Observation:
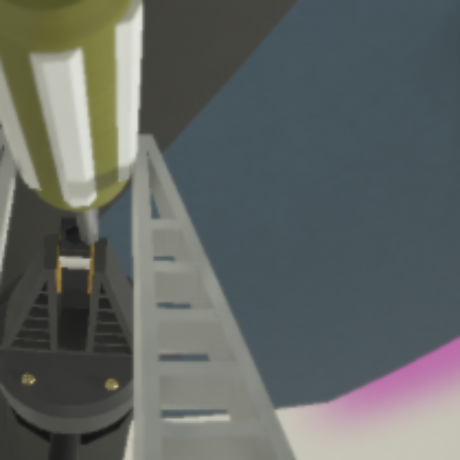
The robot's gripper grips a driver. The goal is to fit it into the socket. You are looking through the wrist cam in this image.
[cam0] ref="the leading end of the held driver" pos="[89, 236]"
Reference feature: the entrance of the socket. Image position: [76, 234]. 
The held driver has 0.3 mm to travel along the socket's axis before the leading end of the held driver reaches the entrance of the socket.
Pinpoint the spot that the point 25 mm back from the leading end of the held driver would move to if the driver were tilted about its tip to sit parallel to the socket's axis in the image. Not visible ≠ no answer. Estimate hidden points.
[91, 210]

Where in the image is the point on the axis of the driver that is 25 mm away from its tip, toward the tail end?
[86, 211]

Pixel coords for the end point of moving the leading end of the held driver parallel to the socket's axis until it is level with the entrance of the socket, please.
[89, 236]

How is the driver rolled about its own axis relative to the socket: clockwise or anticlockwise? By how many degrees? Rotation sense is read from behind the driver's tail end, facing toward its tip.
Can't tell exactly from this view: somewhere between 10° clockwise and 19° anticlockwise. A closer look or another angle would help.

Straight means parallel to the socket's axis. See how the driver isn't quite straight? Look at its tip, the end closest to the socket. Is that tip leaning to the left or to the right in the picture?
Right

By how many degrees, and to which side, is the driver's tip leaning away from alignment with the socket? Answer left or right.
3 degrees, right

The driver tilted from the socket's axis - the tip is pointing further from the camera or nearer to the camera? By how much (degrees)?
further, 1°

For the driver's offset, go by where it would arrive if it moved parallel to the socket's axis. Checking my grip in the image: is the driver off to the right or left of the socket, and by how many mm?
Right, 4.0 mm

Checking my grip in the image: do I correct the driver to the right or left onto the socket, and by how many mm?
Left, 4.0 mm
